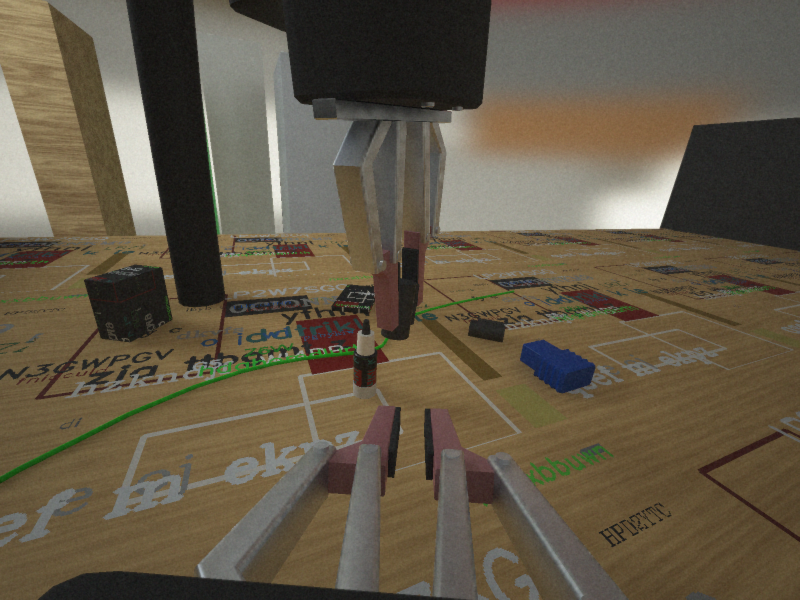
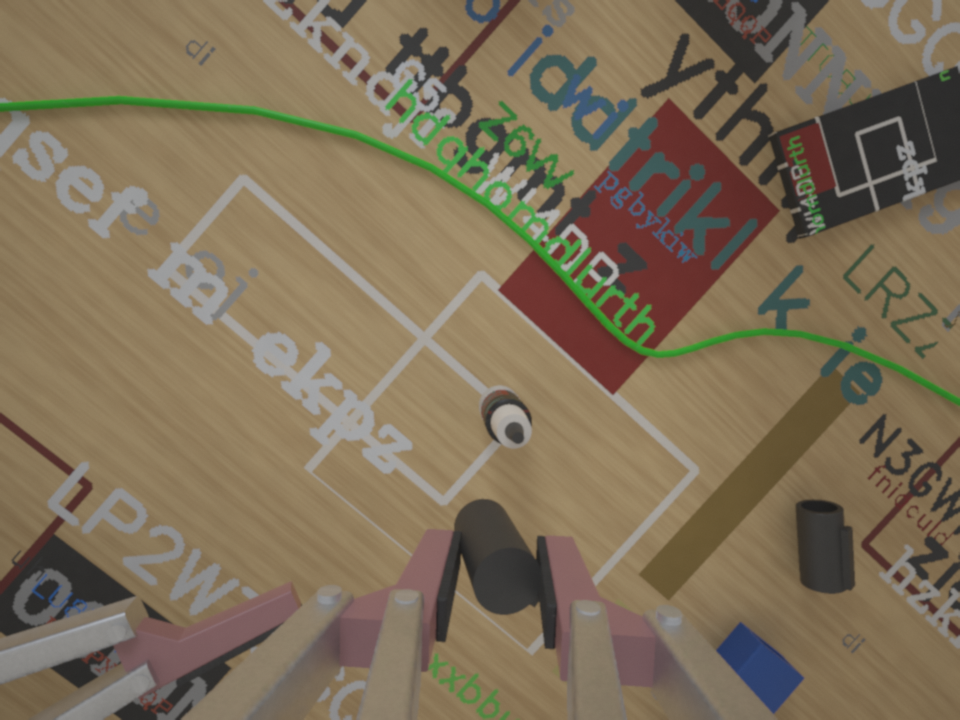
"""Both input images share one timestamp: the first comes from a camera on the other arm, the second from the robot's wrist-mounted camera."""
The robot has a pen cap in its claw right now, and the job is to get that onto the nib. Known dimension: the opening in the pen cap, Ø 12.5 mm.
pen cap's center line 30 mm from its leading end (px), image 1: x=401, y=285
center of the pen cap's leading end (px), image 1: x=394, y=334
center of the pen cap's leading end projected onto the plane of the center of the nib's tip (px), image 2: x=481, y=524
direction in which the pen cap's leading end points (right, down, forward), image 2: [-0.18, -0.11, 0.98]
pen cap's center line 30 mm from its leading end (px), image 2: x=505, y=576
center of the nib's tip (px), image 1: x=366, y=320
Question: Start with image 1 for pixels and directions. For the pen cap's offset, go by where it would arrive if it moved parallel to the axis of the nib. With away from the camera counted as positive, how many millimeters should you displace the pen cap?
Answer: 21.4 mm
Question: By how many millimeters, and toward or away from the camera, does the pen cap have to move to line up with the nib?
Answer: 21.4 mm away from the camera.
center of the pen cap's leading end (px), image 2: x=481, y=525
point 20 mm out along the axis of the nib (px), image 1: x=367, y=291
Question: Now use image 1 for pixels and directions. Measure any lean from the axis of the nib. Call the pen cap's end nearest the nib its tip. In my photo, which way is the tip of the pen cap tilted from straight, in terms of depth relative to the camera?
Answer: Toward the camera
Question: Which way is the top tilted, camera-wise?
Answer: Away from the camera.
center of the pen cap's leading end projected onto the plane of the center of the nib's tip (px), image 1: x=394, y=336
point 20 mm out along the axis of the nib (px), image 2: x=528, y=456
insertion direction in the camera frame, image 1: [-0.06, 0.93, 0.36]
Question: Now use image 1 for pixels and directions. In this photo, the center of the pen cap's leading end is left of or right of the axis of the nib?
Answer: right
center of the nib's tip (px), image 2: x=518, y=438
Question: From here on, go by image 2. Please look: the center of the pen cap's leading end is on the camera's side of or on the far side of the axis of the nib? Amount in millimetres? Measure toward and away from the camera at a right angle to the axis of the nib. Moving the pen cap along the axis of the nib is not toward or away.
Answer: far side, 21.1 mm
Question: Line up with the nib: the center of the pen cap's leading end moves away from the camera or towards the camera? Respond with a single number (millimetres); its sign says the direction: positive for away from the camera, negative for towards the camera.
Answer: -21.1
